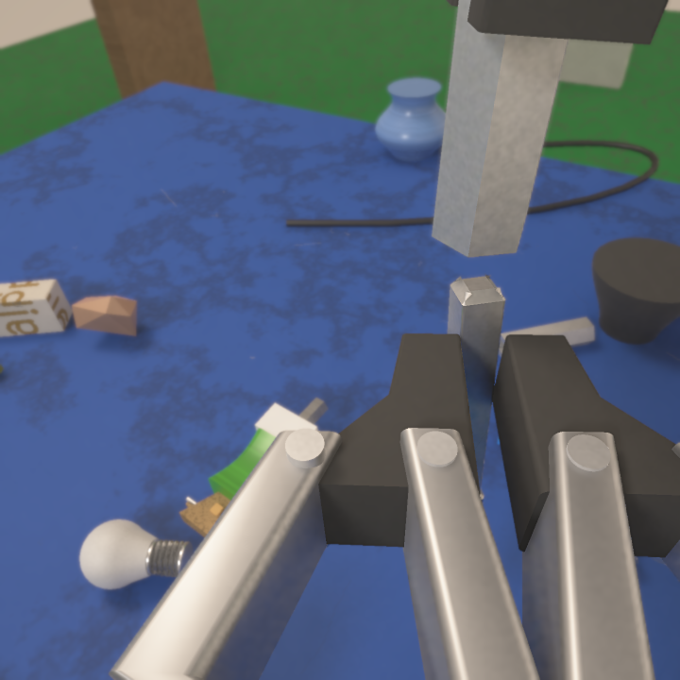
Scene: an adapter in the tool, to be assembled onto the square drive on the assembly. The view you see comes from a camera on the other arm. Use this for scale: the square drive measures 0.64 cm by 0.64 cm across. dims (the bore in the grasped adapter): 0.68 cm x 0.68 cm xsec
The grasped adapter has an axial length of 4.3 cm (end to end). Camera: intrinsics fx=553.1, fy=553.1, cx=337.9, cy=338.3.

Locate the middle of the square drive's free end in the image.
[477, 283]

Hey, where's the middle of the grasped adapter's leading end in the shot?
[477, 233]

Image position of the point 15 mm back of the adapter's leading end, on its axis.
[496, 128]

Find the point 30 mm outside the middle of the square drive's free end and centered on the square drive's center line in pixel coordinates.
[499, 50]

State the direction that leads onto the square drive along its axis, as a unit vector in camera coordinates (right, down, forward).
[0.07, 0.81, 0.59]

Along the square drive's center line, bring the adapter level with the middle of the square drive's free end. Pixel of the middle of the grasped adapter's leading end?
[474, 271]

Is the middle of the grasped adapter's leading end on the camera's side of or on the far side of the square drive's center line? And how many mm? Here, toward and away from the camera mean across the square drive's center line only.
3.5 mm to the far side

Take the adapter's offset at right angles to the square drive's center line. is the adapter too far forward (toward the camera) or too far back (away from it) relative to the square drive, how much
too far back, 3.5 mm

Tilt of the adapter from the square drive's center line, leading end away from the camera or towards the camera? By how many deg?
5° away

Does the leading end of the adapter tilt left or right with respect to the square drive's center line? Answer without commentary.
left

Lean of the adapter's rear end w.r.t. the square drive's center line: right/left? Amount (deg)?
4° right
